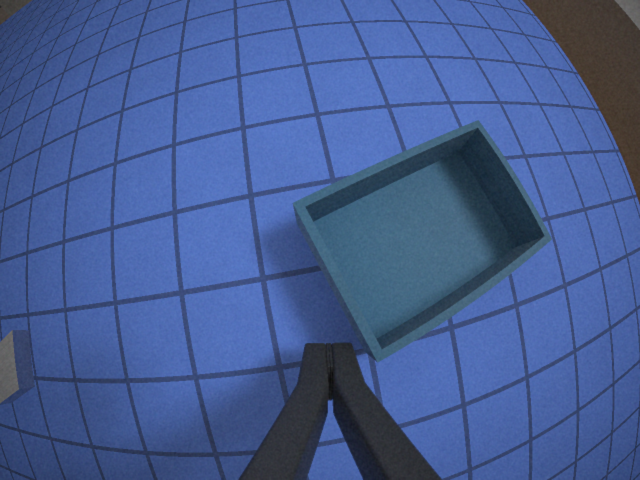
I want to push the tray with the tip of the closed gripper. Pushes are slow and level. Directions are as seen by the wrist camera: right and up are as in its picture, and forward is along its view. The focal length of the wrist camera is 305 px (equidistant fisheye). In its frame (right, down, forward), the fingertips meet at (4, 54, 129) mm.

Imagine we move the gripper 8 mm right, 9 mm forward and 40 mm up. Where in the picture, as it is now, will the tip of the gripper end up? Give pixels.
(344, 270)

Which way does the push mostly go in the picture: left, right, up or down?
up

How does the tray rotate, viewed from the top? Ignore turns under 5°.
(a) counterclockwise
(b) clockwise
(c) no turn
b

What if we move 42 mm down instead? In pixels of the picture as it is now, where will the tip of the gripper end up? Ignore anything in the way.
(327, 433)

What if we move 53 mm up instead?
(328, 242)

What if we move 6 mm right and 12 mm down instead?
(341, 383)

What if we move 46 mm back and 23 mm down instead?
(330, 468)
